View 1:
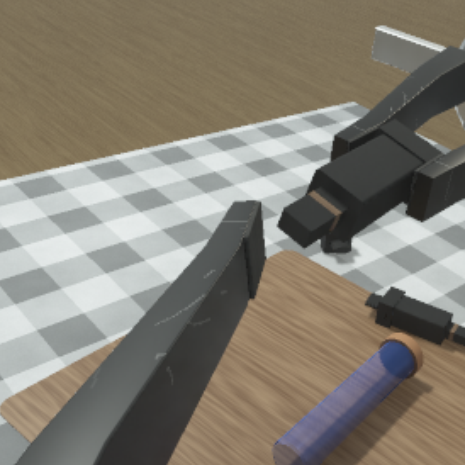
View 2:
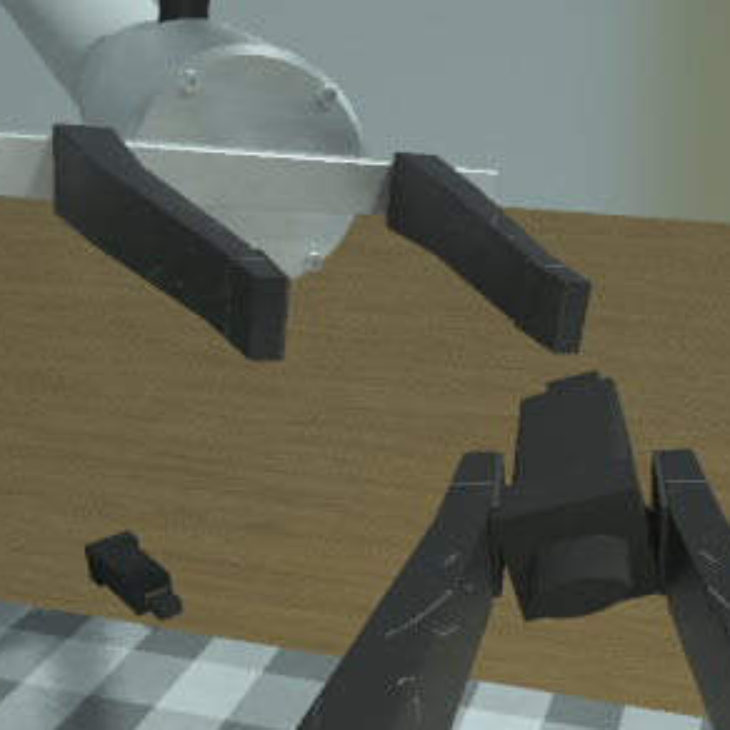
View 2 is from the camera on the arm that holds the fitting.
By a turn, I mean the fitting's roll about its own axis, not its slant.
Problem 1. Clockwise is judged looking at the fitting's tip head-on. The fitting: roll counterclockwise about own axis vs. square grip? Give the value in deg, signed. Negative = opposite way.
-14
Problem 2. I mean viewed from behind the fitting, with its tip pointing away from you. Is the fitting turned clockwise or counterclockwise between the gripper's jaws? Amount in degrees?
counterclockwise, 14°
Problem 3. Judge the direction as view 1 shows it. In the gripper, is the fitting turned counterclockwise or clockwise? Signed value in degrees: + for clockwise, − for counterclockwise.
+14
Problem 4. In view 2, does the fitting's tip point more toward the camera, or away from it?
away
